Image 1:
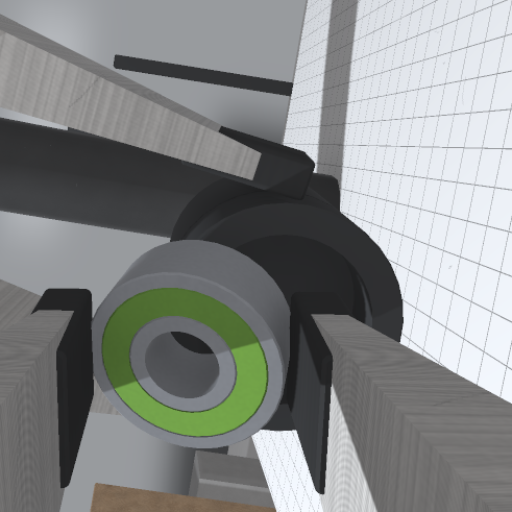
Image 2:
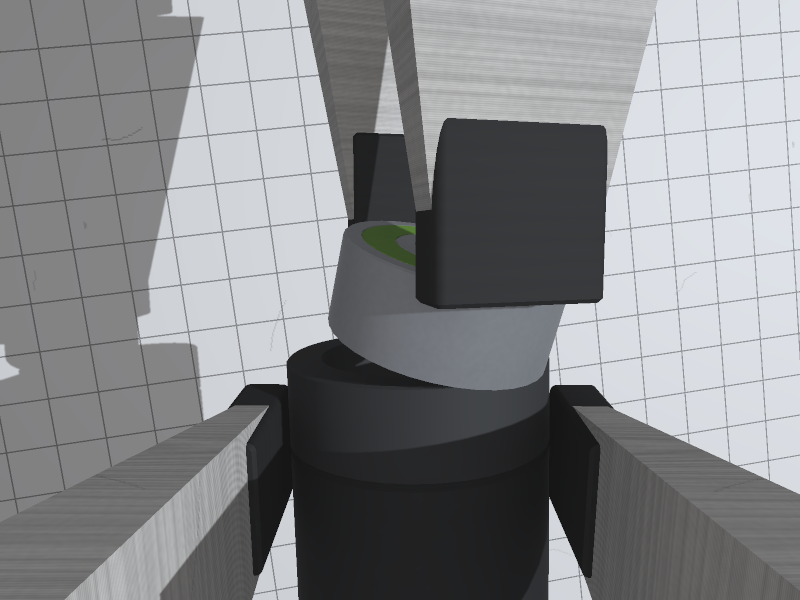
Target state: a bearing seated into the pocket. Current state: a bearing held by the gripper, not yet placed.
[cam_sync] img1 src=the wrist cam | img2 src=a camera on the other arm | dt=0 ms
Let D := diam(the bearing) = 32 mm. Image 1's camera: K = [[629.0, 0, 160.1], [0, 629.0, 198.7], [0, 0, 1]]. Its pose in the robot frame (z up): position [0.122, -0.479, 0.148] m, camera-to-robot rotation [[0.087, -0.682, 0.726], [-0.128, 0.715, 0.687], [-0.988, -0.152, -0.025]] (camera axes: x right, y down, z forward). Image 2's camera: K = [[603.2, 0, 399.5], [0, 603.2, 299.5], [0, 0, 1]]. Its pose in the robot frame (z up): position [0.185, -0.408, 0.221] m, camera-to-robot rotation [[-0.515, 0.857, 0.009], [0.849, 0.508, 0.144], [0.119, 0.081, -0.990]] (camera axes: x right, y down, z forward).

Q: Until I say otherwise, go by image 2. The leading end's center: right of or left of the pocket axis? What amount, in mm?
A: right, 3 mm
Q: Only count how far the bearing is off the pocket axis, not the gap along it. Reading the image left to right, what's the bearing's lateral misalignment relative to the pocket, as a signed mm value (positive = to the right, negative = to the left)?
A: +3 mm
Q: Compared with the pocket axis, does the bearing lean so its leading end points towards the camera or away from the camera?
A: away
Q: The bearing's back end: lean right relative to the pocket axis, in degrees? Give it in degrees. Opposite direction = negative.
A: 14
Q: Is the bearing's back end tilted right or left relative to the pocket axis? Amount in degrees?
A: right, 14°
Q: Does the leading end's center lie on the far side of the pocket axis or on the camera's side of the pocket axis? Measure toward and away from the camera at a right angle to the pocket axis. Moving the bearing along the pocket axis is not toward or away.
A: camera's side
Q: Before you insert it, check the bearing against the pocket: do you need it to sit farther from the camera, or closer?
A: Farther
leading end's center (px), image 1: (200, 324)
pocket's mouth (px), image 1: (281, 321)
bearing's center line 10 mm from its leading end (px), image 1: (186, 355)
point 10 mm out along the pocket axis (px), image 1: (290, 343)
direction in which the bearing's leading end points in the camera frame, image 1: [0.29, -0.33, 0.90]
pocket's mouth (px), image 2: (416, 352)
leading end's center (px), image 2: (436, 335)
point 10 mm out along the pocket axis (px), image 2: (415, 294)
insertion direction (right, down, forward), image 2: [0.03, 0.99, 0.12]
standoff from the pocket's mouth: 6 mm
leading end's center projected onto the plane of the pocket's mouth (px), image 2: (437, 373)
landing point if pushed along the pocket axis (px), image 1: (199, 312)
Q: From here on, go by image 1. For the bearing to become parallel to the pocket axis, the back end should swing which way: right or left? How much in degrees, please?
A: right, 17°
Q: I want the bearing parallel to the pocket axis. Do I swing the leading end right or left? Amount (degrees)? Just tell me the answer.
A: left, 17°
